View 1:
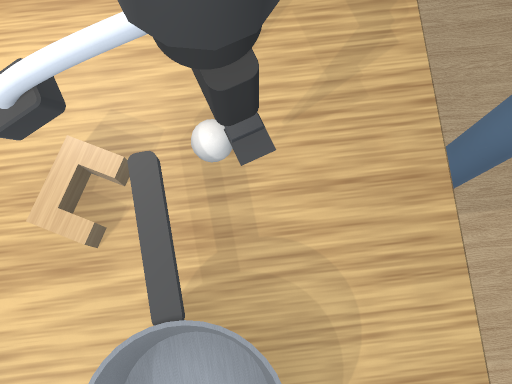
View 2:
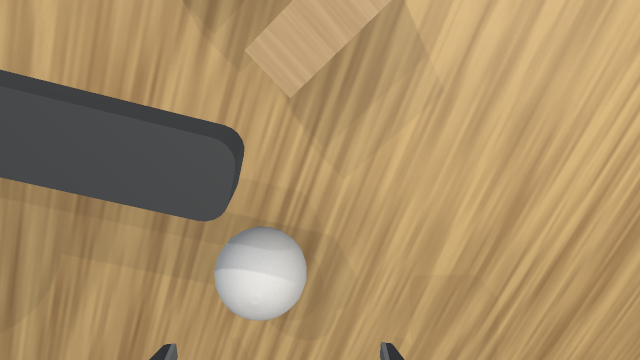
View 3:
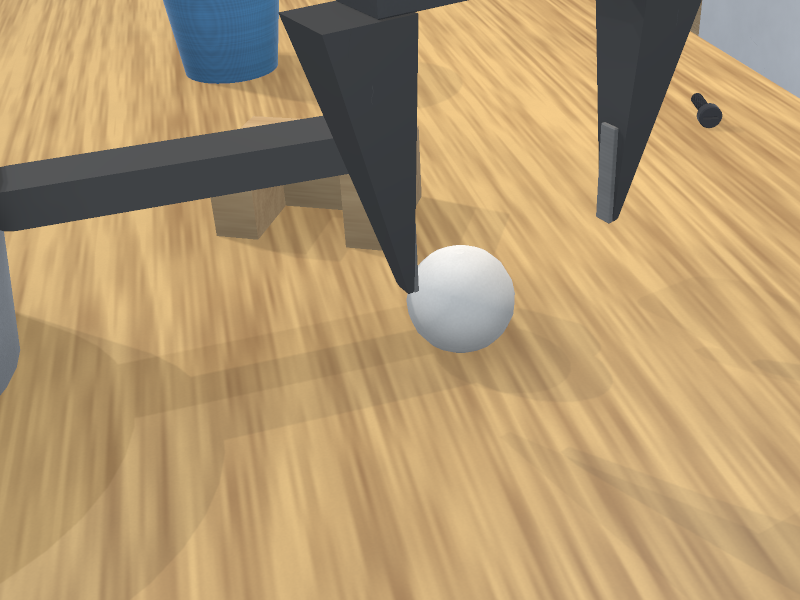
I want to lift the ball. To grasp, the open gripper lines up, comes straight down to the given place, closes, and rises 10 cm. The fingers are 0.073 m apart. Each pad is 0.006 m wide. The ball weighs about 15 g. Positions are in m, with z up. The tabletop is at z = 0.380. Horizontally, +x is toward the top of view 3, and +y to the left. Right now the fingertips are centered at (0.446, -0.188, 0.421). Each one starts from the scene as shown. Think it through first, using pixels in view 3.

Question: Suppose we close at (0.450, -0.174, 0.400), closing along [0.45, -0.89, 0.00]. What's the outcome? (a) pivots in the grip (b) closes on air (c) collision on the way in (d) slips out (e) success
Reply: Open fingertips: (368, 335) and (560, 274)
Their height above the table: 0.020 m
Way in: clear.
The fingers overlap it by 0.015 m from their tips.
Width at the pads: 0.033 m
Once gripped, the pads press on it about 20° from head-on.
Weight: about 15 g
Center of mass: (460, 298), 0.007 m horizontally from the middle of where it's gripped
The pads can hold that.
Answer: e

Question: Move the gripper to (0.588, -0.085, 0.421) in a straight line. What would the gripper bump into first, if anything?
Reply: Path of the gripper's tip: (512, 252) to (244, 106)
Height above the table: 0.041 m to 0.041 m
After 0.064 m, a finger hits the pan at (284, 146).
Answer: The pan

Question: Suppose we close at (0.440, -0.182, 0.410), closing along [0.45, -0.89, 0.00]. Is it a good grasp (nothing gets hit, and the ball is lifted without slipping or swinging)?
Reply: Open fingertips: (389, 326) and (587, 263)
Their height above the table: 0.030 m
Way in: clear.
Between the pads: nothing. They close 0.002 m to the side of it.
Answer: No

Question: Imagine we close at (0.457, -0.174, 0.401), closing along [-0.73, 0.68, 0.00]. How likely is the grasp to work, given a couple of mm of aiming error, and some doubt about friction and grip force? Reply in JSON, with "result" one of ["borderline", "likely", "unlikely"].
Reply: Open fingertips: (390, 337) and (531, 248)
Their height above the table: 0.021 m
Way in: clear.
The fingers overlap it by 0.015 m from their tips.
Width at the pads: 0.034 m
Once gripped, the pads press on it about 10° from head-on.
Weight: about 15 g
Center of mass: (460, 298), 0.001 m horizontally from the middle of where it's gripped
The pads can hold that.
Answer: {"result": "likely"}

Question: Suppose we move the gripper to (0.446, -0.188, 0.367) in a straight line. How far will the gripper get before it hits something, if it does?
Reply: Path of the gripper's tip: (512, 252) to (511, 389)
Height above the table: 0.041 m to -0.013 m
After 0.042 m, a finger hits the table at (591, 321).
Answer: About 0.042 m
